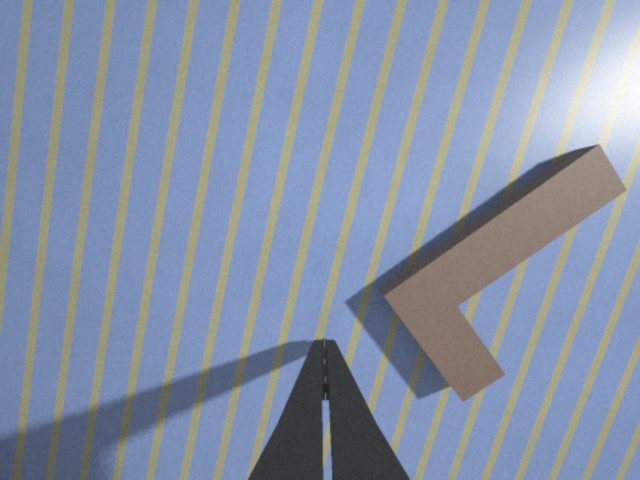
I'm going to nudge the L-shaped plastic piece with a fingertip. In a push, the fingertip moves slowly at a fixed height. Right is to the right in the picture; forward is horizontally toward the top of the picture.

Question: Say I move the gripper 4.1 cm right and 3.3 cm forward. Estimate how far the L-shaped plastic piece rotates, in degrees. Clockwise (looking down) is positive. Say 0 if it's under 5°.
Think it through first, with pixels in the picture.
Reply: The push goes from (324, 344) to (411, 279).
In the picture, it goes mostly right.
The center of mass is at (482, 272).
The push's line passes above the center of mass.
Pushing right, above the center of mass, turns it clockwise.
Answer: 8
